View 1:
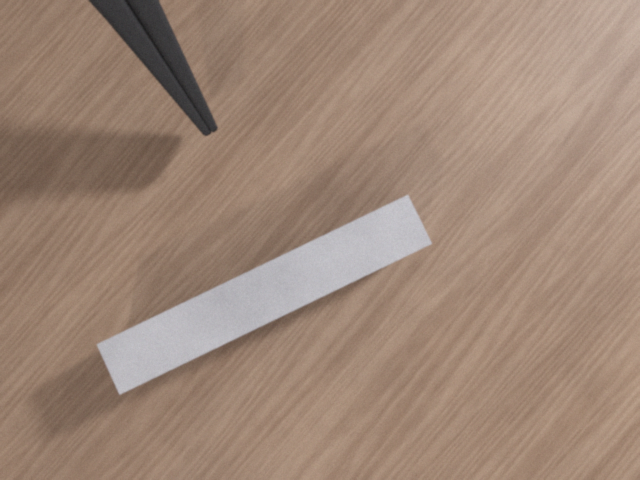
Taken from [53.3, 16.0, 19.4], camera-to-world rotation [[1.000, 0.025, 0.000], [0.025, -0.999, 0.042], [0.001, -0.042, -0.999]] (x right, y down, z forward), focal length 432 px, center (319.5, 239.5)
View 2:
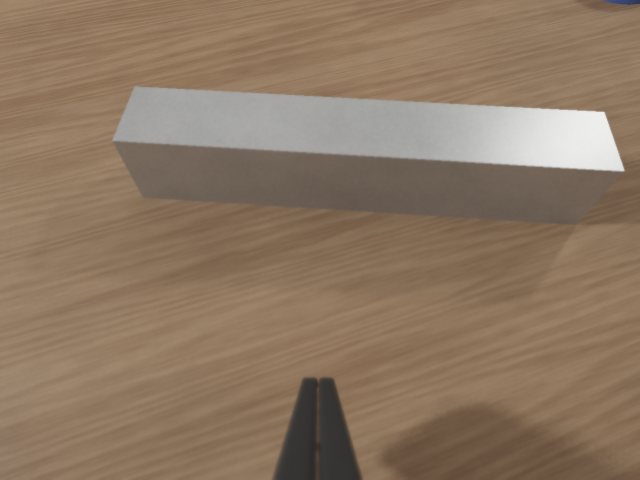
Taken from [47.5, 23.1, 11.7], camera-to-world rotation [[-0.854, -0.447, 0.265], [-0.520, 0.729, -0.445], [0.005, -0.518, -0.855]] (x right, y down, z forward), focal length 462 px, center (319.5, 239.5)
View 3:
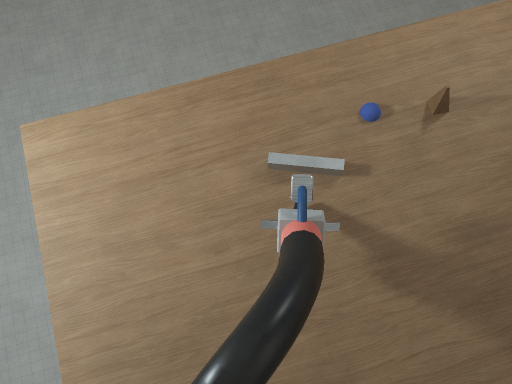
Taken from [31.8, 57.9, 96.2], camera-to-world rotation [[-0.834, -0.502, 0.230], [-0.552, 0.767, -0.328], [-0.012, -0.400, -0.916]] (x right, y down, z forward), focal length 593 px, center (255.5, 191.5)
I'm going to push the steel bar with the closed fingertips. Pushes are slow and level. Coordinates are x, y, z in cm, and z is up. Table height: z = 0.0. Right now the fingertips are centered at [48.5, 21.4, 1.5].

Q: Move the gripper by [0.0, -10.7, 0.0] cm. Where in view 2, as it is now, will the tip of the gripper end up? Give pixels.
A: [496, 107]

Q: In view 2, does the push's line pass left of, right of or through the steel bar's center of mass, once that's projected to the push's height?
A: Right of it

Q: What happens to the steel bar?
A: It slides, and turns counterclockwise by about 25° (seen from above).

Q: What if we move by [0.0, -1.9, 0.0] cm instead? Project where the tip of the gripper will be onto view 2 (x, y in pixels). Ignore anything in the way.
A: [360, 338]
